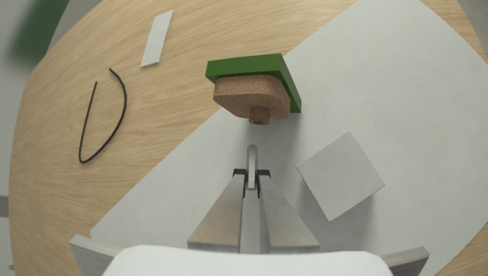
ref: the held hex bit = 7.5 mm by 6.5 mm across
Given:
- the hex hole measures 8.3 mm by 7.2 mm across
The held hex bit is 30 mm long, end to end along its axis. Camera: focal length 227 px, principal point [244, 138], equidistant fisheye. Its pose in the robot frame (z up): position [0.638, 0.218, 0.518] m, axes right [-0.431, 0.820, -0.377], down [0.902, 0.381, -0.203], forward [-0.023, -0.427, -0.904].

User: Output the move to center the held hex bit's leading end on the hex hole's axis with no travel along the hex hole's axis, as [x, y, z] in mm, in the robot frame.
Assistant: [-1.2, 3.2, 1.6]

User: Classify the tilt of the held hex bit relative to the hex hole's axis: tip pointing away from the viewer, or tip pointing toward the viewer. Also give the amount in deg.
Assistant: away, 16.9°

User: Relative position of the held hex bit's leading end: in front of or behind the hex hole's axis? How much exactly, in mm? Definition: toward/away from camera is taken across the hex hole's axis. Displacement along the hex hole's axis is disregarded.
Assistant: Unclear from this view: somewhere between 1.0 mm behind and 13.0 mm behind. I'd look again from closer, or from another side.

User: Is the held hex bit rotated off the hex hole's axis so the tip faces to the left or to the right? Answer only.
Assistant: left

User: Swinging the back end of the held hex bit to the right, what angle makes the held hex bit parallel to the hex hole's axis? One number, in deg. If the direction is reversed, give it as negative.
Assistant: -4.2

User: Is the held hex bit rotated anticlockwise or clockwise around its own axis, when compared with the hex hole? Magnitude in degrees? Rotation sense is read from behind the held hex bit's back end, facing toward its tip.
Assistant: Hard to tell from this view: somewhere between 48.0° clockwise and 5.0° clockwise. A closer look or another angle would help.

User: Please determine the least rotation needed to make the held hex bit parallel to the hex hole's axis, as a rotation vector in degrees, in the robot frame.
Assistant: [-5, 13, -10]

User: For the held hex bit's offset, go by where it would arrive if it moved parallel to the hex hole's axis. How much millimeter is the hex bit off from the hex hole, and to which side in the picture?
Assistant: 2.6 mm to the left
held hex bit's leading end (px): [252, 146]
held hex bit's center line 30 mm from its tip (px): [251, 189]
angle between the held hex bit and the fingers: 48.7°
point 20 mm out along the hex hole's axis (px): [255, 151]
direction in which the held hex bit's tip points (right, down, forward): [0.04, -0.89, 0.45]
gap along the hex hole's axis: 16.2 mm
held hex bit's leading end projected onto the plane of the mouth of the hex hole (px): [255, 123]
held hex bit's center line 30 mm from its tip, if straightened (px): [247, 190]
